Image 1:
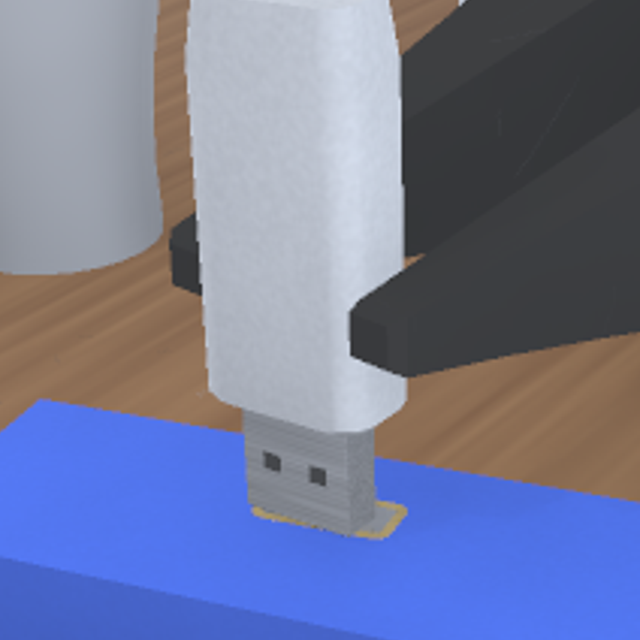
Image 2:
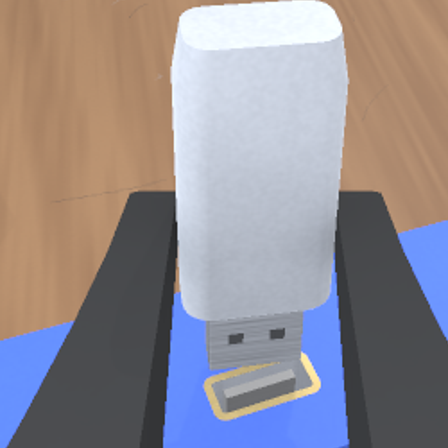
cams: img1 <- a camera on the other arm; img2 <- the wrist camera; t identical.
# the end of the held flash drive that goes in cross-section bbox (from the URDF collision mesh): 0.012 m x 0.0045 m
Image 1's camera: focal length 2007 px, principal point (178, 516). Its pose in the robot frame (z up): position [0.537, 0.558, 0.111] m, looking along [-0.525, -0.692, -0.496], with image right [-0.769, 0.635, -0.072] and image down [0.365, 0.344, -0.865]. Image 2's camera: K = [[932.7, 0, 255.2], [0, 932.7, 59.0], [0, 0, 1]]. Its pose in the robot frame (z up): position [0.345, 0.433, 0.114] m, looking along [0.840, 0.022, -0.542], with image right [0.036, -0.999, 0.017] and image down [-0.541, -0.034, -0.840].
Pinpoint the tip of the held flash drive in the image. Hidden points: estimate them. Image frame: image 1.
(311, 511)

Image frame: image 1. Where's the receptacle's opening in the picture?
(329, 510)

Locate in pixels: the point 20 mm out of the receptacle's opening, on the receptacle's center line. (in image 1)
(321, 322)

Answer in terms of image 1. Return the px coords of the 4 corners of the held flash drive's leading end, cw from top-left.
(246, 505), (274, 485), (377, 518), (349, 539)

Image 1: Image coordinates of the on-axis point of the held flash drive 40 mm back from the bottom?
(293, 104)

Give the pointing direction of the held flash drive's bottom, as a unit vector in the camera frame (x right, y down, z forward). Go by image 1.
[0.07, 0.87, 0.50]

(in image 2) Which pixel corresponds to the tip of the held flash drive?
(252, 352)

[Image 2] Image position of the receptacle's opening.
(262, 384)

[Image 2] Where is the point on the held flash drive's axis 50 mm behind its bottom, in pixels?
(260, 23)

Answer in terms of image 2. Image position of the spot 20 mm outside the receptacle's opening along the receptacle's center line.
(265, 273)

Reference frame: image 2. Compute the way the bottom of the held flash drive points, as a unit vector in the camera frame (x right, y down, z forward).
[-0.02, 0.84, 0.54]

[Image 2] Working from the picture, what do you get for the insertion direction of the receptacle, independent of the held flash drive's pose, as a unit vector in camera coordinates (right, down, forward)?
[-0.02, 0.84, 0.54]

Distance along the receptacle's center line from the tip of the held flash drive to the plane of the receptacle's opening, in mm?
2 mm

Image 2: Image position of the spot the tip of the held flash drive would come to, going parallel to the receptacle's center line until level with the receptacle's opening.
(252, 362)

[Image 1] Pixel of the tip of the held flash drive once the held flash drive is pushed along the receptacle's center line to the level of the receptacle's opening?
(312, 529)

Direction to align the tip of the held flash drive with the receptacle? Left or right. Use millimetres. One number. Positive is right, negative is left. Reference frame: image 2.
1

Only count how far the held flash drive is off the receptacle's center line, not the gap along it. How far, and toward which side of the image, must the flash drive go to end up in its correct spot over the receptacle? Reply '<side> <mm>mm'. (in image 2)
right 1mm

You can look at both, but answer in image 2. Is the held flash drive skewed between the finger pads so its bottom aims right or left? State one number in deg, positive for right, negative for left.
-1

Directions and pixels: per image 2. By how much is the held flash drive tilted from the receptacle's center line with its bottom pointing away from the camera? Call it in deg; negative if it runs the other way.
0

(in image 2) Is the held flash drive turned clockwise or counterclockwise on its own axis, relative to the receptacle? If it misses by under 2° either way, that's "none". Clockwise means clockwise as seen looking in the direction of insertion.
clockwise

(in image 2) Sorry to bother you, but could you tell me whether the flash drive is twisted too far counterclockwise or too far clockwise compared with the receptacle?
Clockwise

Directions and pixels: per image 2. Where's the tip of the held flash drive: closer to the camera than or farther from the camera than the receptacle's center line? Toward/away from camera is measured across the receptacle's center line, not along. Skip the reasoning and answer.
farther

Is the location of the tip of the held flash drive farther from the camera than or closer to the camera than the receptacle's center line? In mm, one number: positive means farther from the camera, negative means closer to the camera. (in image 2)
4

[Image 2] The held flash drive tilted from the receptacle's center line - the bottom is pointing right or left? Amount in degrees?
0°

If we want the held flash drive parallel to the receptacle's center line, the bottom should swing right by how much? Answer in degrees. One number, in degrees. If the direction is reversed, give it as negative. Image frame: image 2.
0

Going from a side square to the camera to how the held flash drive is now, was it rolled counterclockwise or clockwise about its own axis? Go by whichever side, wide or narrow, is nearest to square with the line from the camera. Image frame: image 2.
counterclockwise

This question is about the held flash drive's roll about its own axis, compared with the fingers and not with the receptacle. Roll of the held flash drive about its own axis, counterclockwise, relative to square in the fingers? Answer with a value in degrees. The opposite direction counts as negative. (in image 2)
9
